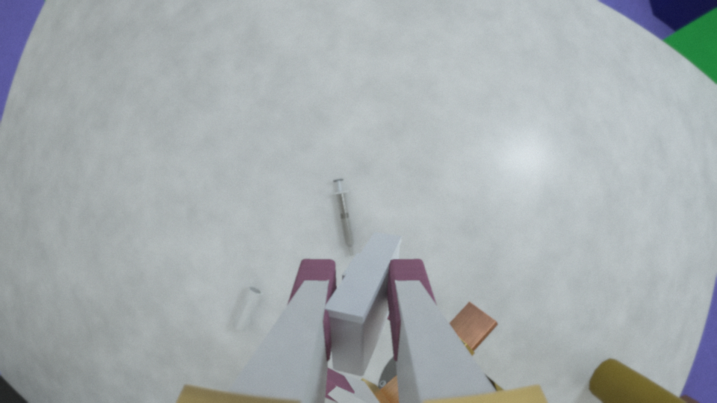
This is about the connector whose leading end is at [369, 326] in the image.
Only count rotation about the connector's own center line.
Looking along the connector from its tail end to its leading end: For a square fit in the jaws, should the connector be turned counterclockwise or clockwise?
counterclockwise
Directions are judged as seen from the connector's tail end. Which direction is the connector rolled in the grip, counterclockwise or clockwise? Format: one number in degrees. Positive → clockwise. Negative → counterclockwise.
17.8
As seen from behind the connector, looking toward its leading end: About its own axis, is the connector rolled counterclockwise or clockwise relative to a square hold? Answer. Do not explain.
clockwise
